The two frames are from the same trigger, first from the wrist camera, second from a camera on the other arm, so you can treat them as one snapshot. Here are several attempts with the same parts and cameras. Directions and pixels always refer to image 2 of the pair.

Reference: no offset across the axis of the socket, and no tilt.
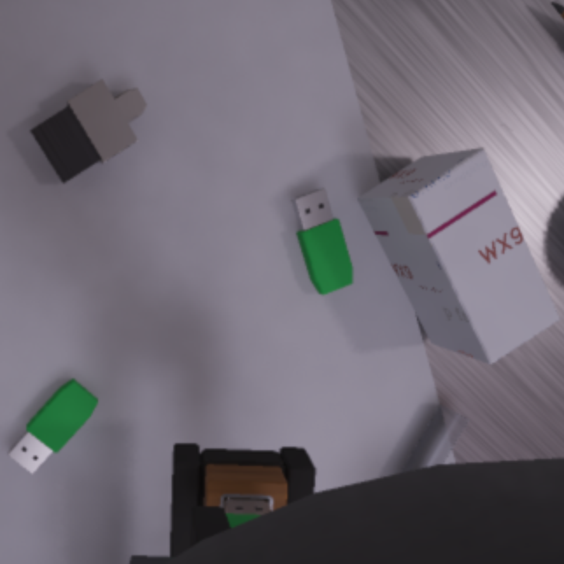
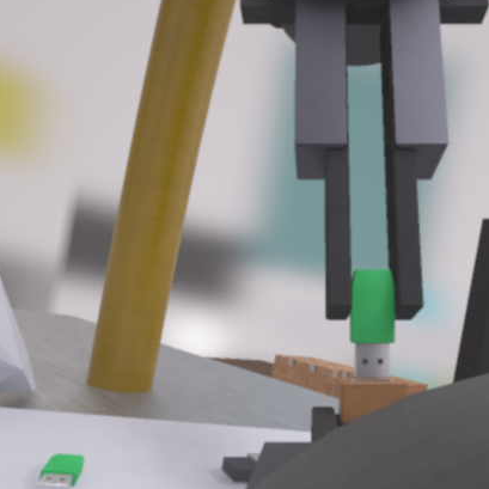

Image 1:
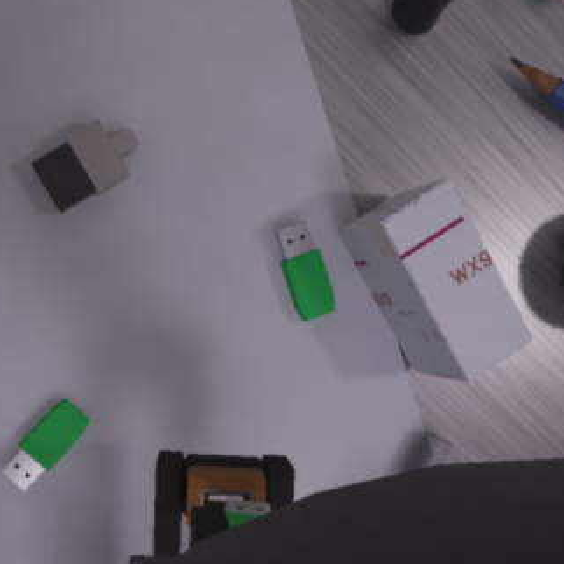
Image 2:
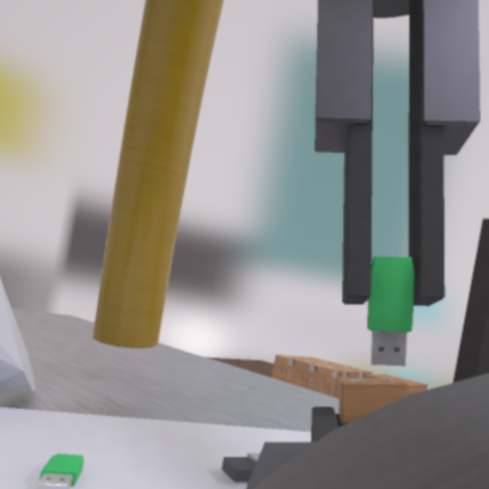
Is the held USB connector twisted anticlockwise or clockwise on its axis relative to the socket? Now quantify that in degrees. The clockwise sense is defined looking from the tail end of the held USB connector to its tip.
Clockwise, 4.8°
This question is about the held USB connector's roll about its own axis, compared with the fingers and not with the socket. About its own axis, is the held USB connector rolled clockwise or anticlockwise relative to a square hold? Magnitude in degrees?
Clockwise, 4.8°
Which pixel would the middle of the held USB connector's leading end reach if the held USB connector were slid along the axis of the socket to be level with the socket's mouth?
(387, 380)

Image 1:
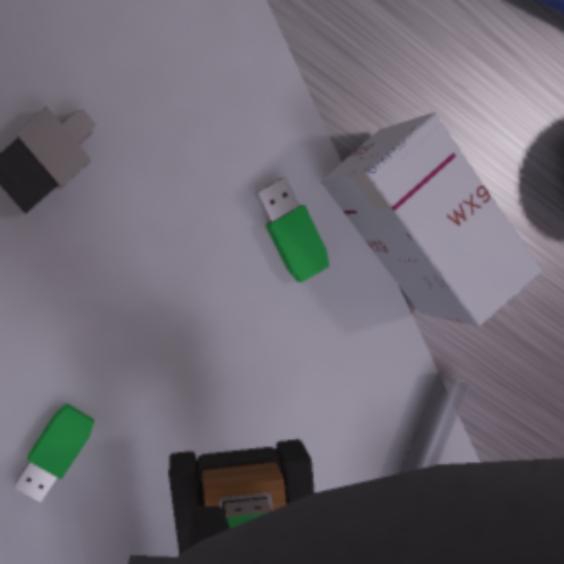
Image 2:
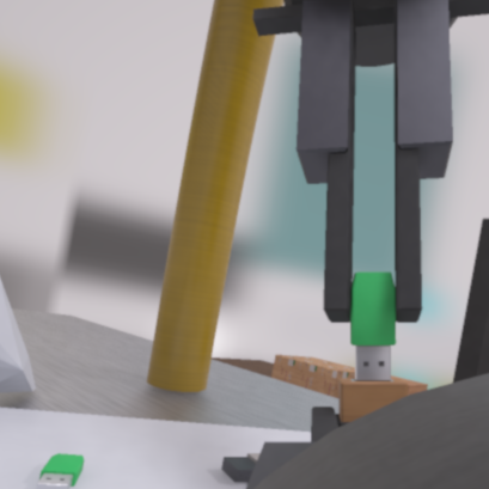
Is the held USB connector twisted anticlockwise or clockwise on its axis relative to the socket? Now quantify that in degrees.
0.0°
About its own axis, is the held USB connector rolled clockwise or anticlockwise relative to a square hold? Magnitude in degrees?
Anticlockwise, 8.8°
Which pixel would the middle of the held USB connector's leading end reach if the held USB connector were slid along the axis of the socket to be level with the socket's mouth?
(373, 380)
